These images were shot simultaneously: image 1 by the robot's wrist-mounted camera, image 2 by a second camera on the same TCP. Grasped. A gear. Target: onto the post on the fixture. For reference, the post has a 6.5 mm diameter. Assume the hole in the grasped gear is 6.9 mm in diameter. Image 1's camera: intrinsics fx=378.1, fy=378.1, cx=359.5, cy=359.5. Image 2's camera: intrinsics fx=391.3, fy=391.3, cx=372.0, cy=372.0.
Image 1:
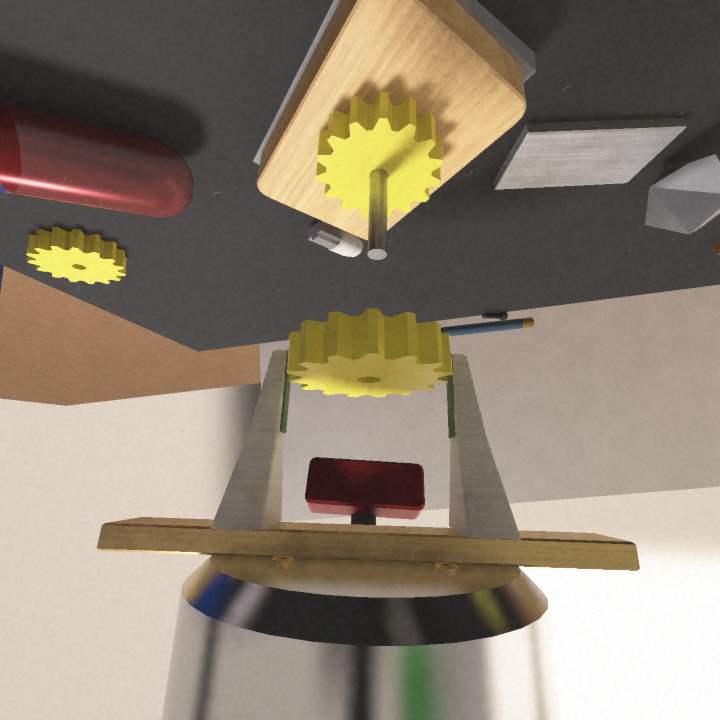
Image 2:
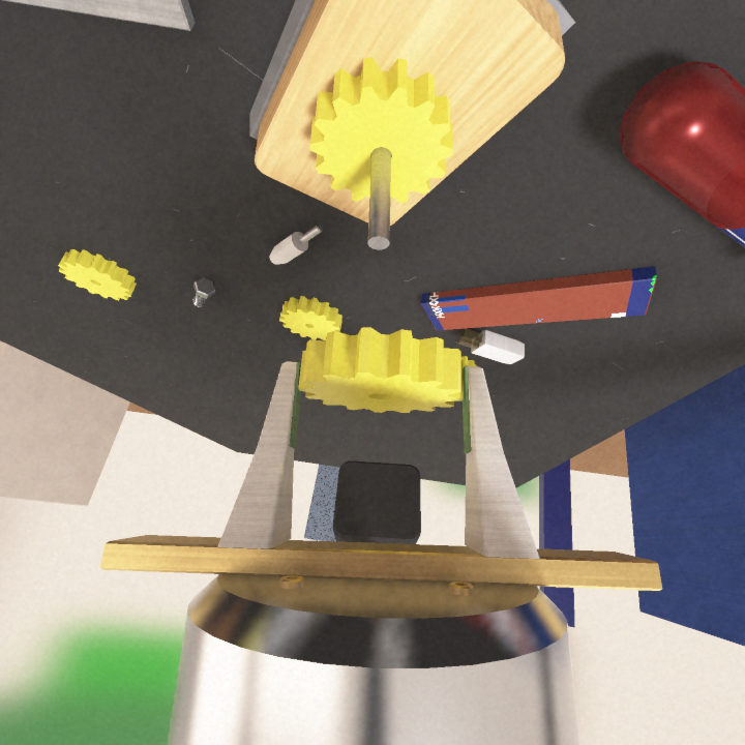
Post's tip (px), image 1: (377, 254)
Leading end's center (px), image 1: (368, 343)
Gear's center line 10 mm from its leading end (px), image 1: (369, 376)
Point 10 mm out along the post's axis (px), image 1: (376, 281)
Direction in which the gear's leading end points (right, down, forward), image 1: [0.00, -0.95, 0.31]
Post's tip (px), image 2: (378, 243)
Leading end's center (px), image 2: (382, 359)
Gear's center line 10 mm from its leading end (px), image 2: (380, 393)
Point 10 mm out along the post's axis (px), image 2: (377, 272)
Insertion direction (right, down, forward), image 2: [0.03, -0.96, 0.29]
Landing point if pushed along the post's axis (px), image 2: (385, 256)
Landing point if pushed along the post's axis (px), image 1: (371, 242)

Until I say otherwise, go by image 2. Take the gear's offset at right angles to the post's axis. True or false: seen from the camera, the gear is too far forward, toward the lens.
False

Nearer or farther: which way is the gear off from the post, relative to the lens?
Farther

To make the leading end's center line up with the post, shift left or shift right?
Left

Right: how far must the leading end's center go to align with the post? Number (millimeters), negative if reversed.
-2

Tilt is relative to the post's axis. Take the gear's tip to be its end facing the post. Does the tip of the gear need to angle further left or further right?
Further left

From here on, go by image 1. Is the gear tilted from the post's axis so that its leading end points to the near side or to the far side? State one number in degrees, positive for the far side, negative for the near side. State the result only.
0
